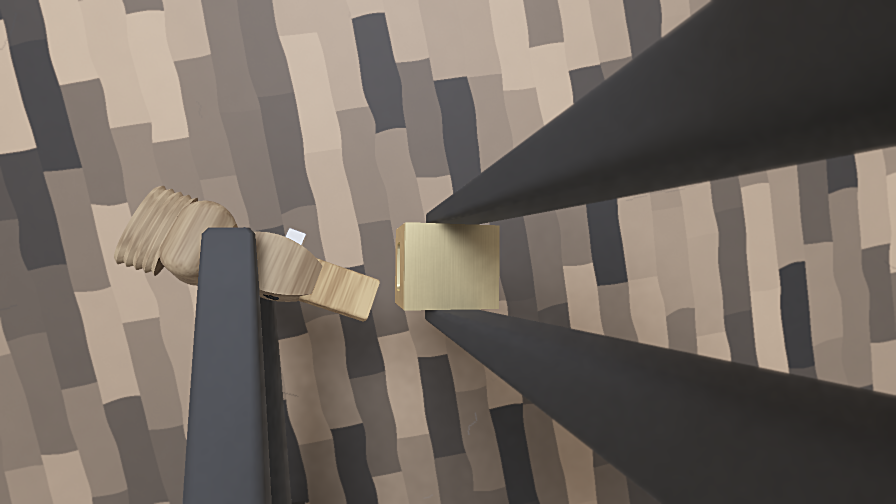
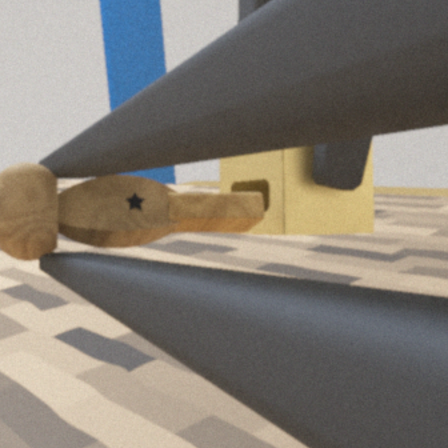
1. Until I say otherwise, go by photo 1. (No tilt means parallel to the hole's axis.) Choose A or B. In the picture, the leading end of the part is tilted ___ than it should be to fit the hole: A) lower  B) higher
A
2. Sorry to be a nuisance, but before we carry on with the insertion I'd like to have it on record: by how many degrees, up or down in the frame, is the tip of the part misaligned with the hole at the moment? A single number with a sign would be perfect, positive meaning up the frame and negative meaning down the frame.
-19°
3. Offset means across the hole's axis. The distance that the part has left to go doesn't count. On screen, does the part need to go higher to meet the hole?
Yes
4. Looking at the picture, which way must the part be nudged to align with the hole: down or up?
Up
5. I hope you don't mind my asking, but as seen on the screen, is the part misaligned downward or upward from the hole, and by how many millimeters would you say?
Downward, 11.3 mm
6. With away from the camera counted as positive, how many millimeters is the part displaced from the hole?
5.0 mm
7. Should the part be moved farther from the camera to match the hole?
No
